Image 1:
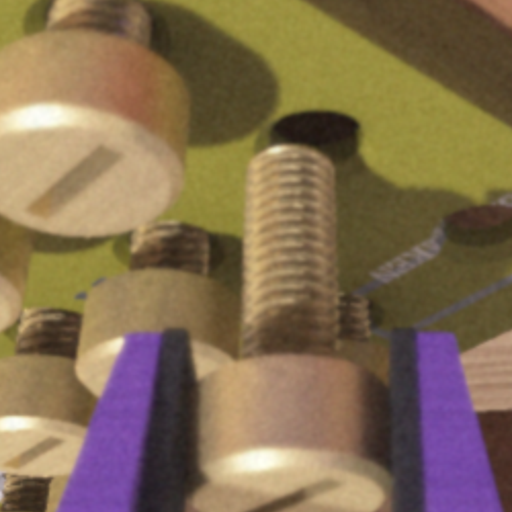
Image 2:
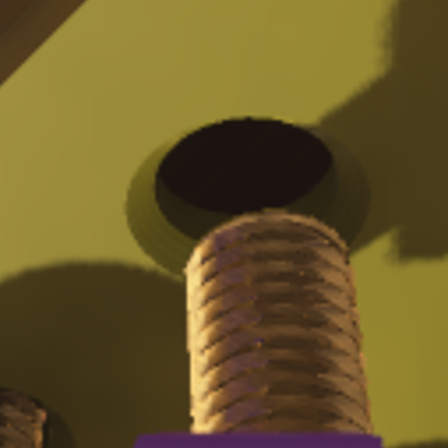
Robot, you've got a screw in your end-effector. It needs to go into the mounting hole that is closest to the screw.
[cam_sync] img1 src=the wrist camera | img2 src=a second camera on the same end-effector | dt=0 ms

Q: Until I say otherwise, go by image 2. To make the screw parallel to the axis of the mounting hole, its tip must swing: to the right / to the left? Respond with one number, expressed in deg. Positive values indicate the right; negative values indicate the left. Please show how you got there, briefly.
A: Tip at (268, 263)
10 mm back along its center line: (280, 395)
If it were straight, that would be at (280, 395)
The difference has a component of 0.0 px to the left
At about 18.05 px/mm, that's 0.0 / 18.05 = 0.0 mm
Its back end leans asin(0.0 / 10) = 0° that way
Final answer: 0

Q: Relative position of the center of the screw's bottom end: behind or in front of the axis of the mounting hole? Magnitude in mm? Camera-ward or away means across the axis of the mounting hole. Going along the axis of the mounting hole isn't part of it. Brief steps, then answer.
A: Image 2: tip at (268, 263), mounting hole at (248, 205)
Image 1: tip at (290, 169), mounting hole at (317, 149)
Let g be the gap along the axis, d the offset away from image 2's camera, and s the offset to the right in image 2
s ≈ 0.9 mm
In image 2 it looks 3.5 mm out along the axis: 0.71 g + 0.7 d = 3.5
In image 1 it looks -3.0 mm across the axis (right is positive): -1.0 d + 0.03 s = -3.0
Solving: g = 1.9 mm, d = 3.0 mm
Final answer: behind, 3.0 mm

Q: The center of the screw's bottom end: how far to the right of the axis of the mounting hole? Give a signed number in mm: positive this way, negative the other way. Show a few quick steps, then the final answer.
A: Tip at (268, 263), mounting hole at (248, 205)
Gap along the axis ≈ 2.0 mm
Pushed straight in, it lands at (266, 239)
Its miss has a component of 15.4 px to the right
Scale that way ≈ 16.84 px/mm
Offset = 15.4 / 16.84 = 0.9 mm
Final answer: 0.9
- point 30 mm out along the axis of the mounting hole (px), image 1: (321, 404)
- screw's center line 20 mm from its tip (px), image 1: (289, 331)
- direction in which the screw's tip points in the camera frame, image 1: [-0.03, -0.76, 0.65]
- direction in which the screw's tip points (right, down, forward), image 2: [-0.10, -0.66, 0.74]
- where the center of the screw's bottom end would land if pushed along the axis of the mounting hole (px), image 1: (290, 154)

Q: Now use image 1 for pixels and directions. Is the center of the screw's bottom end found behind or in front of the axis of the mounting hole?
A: behind

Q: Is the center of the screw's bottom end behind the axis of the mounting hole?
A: yes
